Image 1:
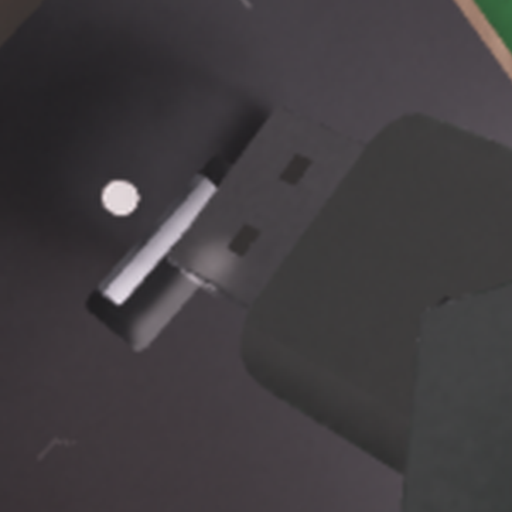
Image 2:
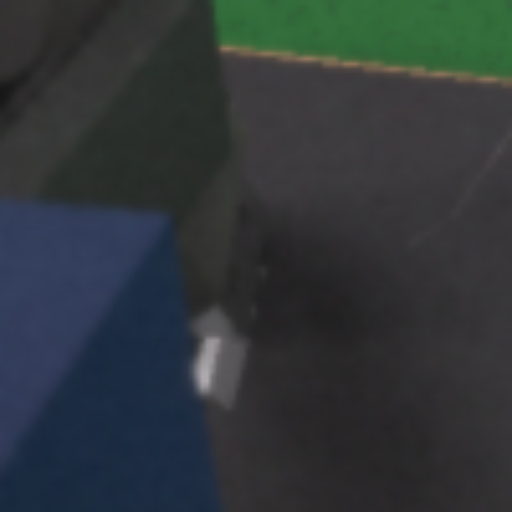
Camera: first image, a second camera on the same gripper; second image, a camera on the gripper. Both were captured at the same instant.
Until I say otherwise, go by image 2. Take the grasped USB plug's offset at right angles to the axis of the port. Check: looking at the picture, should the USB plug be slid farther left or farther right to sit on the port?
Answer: Farther left
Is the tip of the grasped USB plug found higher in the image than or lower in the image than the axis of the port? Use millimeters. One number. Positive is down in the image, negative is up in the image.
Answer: -5.1
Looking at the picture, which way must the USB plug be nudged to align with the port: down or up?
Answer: Down
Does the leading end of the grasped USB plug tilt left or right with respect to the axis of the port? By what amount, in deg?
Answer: Left, 2°
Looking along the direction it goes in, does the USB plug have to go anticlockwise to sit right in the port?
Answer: No
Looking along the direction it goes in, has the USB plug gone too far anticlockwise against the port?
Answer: Yes
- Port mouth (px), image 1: (178, 253)
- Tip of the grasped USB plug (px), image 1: (244, 200)
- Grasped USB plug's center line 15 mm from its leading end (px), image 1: (383, 270)
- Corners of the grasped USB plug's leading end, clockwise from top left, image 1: (276, 103), (321, 146), (212, 295), (162, 257)
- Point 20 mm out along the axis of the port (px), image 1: (353, 349)
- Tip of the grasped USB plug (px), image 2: (232, 270)
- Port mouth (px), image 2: (219, 333)
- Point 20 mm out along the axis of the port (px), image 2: (130, 237)
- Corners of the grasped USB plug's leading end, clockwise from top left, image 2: (217, 201), (269, 205), (247, 341), (195, 337)
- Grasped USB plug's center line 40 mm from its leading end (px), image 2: (63, 42)
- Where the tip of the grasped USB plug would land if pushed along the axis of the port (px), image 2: (237, 276)
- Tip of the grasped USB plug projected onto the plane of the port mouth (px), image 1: (233, 195)
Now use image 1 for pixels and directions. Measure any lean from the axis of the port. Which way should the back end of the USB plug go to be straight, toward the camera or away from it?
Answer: Toward the camera, by 2°.
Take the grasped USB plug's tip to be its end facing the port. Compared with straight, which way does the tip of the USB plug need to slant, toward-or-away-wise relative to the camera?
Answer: Away from the camera
